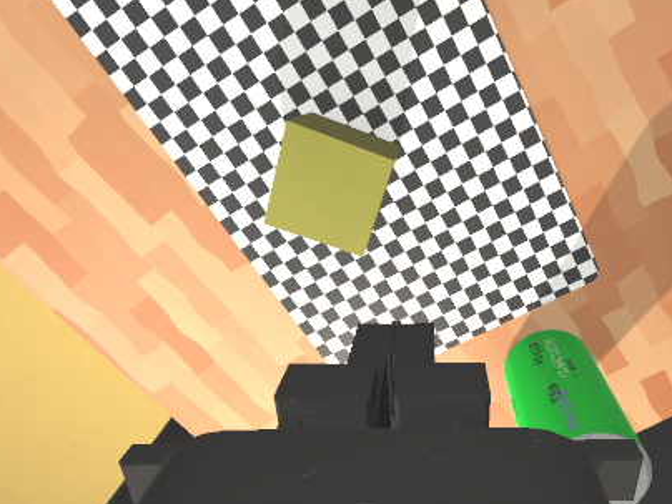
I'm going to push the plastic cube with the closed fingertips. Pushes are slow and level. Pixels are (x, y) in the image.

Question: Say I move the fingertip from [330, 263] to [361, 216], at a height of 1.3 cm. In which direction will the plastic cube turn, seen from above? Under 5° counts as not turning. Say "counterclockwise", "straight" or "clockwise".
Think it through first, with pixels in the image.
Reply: In the image, it goes mostly up.
The center of mass is at [336, 182]. Projected to the push's height, it's at [340, 176].
The push's line passes right of the center of mass.
Pushing up, right of the center of mass, turns it counterclockwise.
Answer: counterclockwise
